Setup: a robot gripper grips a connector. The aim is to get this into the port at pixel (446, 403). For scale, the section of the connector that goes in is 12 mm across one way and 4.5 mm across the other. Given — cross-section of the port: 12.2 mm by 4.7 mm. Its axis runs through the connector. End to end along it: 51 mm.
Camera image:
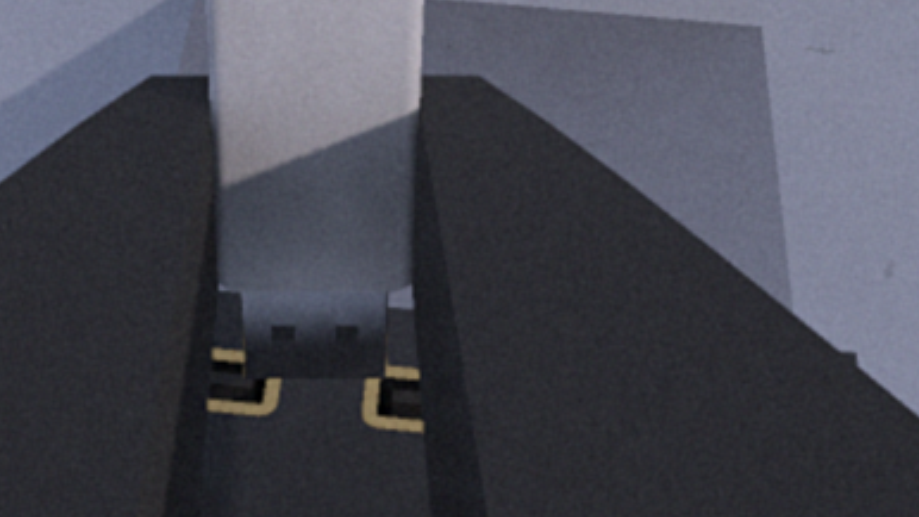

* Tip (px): (315, 362)
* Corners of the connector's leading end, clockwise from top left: (245, 343), (384, 343), (386, 381), (244, 381)
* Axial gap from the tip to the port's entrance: 8 mm
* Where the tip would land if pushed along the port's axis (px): (313, 420)
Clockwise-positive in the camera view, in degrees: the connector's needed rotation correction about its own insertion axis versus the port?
6.0°
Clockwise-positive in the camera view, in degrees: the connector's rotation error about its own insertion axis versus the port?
-6.0°
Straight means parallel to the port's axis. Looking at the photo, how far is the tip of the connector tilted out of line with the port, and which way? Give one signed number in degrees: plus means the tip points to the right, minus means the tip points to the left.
1.9°
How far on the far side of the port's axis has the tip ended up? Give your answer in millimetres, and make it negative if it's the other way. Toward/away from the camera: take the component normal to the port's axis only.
-3
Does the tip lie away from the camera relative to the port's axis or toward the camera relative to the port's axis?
Toward
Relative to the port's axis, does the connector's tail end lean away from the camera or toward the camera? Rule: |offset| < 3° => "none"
Away
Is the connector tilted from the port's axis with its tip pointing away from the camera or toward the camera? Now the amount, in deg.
Toward, 3.8°
